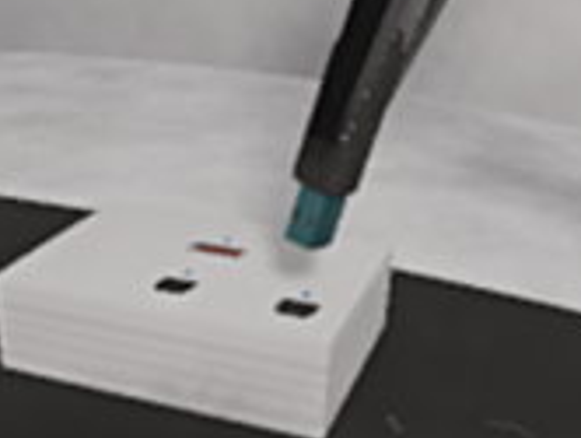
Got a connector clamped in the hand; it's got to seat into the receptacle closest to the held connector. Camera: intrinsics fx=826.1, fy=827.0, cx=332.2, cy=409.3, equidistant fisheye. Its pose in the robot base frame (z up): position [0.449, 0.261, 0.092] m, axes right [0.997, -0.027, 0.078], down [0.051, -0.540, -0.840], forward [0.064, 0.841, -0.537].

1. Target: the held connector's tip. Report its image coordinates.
(305, 240)

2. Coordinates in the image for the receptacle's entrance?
(296, 308)

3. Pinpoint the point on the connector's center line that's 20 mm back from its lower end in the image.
(337, 145)

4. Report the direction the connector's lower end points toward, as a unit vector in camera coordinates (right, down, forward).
[-0.30, 0.78, 0.55]

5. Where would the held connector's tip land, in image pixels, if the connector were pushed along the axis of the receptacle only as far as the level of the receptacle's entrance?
(300, 306)

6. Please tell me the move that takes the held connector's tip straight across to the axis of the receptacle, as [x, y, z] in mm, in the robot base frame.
[-0.9, -1.2, 0.0]

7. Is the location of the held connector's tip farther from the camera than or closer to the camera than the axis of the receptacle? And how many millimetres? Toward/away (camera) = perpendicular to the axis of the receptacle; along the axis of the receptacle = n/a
Farther, 1.2 mm

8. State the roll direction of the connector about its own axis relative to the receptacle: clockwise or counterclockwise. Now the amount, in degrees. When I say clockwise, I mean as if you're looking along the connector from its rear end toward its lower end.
Can't tell exactly from this view: probably between 27 degrees clockwise and 12 degrees counterclockwise. A closer look or another angle would help.

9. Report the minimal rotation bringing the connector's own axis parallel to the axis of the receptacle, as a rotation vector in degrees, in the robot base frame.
[-3, -13, 0]

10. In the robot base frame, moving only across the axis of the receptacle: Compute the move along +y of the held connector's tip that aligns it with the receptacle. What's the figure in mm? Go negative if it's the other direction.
-1.2

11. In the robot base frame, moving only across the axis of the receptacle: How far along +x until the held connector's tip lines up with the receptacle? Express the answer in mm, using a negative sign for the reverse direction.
-0.9

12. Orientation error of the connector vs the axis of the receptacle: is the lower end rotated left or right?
Left

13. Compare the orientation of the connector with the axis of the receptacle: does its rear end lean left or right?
Right
